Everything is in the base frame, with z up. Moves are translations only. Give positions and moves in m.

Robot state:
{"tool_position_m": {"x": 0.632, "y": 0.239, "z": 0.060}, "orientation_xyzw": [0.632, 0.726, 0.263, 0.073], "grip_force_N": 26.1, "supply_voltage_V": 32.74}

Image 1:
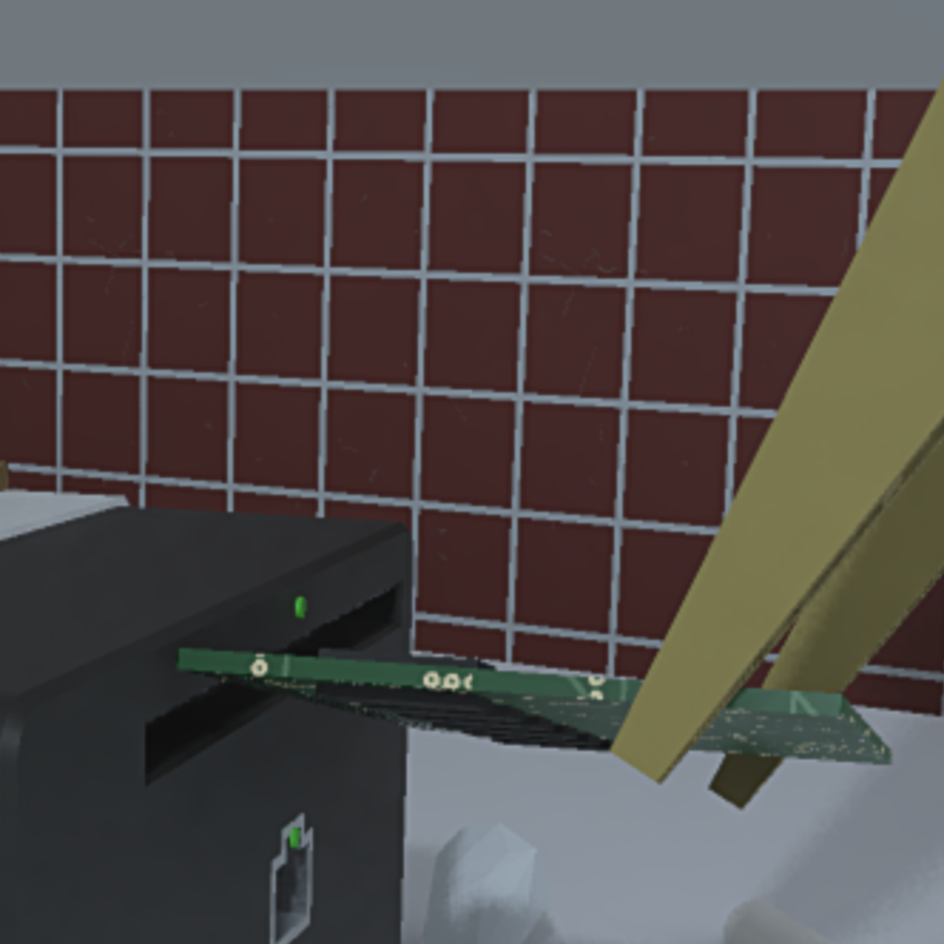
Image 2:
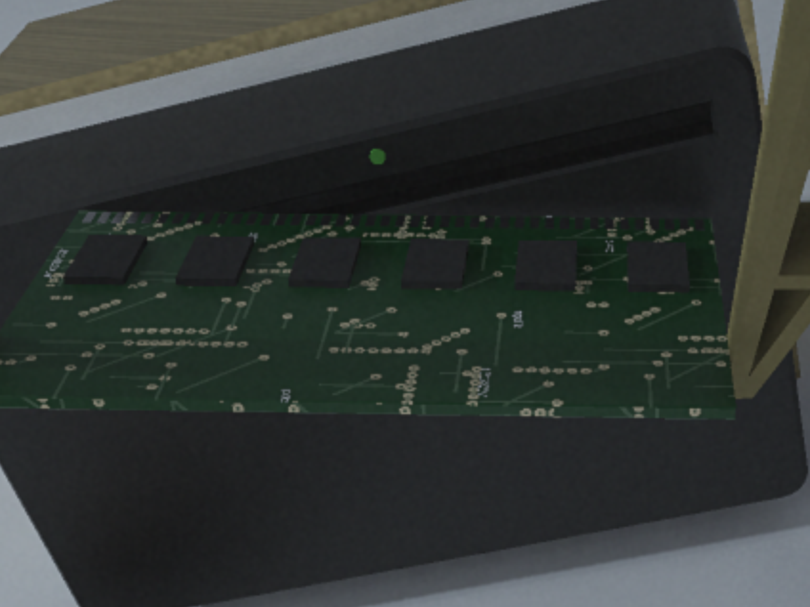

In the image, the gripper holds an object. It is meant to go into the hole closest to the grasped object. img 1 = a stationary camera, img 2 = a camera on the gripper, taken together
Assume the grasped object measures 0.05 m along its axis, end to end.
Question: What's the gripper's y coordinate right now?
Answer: 0.239
